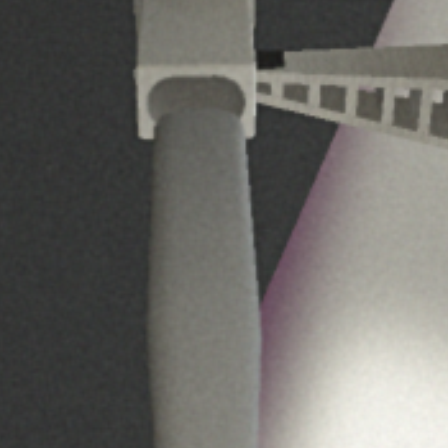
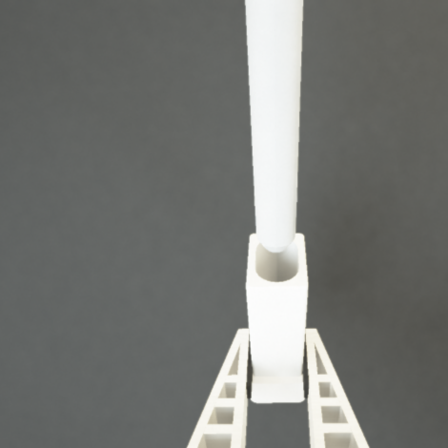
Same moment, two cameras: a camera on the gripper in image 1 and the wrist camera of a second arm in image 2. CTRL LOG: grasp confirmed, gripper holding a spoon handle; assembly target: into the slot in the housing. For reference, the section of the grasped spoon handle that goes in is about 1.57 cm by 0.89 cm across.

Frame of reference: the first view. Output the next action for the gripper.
It's lined up and straight, so slide it straight in.
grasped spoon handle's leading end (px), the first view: (198, 121)
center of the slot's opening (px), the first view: (196, 103)
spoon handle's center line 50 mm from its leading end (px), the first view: (202, 300)
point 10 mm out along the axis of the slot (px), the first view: (196, 132)
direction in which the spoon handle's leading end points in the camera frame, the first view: [-0.02, -0.65, 0.76]
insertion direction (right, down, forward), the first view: [-0.02, -0.65, 0.76]
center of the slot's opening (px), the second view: (277, 258)
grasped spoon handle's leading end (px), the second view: (276, 239)
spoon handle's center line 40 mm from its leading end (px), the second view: (274, 59)
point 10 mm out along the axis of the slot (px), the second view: (276, 225)
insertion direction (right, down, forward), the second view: [0.00, 0.73, 0.68]
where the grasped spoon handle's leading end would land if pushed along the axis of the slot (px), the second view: (276, 259)
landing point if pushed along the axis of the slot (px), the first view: (198, 104)
